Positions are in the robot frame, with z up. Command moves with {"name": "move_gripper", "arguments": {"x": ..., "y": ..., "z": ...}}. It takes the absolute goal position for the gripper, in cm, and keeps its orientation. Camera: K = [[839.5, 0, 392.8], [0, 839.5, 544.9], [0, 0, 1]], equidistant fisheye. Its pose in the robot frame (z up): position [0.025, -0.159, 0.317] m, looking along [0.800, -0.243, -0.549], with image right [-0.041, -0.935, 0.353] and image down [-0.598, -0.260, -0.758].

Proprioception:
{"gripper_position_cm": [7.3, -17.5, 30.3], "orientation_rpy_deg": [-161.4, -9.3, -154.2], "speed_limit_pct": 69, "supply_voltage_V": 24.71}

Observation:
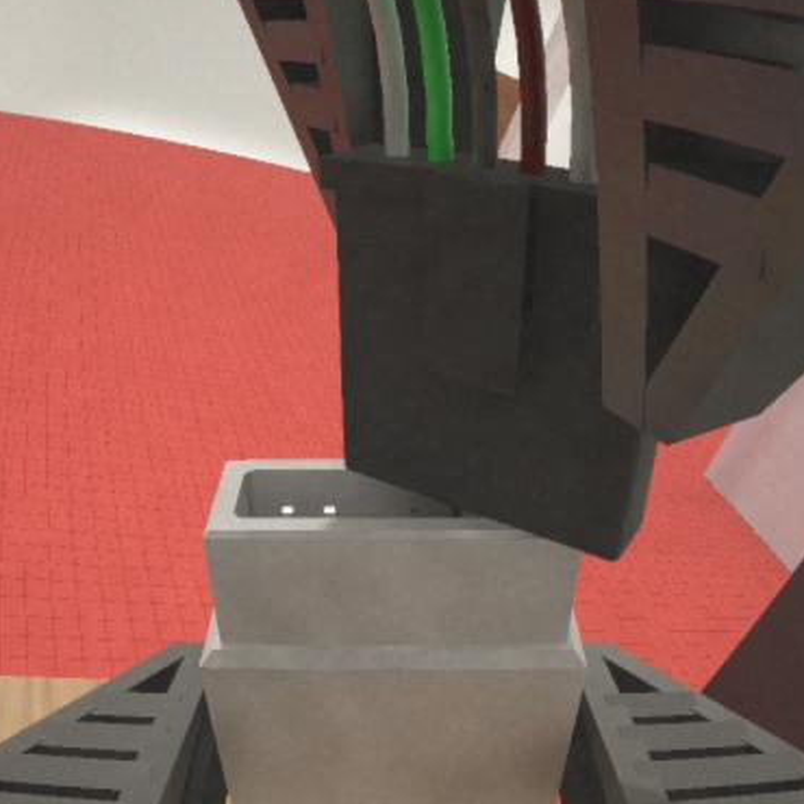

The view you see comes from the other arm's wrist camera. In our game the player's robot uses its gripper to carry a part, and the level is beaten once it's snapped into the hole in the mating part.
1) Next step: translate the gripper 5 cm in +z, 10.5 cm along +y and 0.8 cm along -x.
{"name": "move_gripper", "arguments": {"x": 6.5, "y": -7.0, "z": 35.3}}
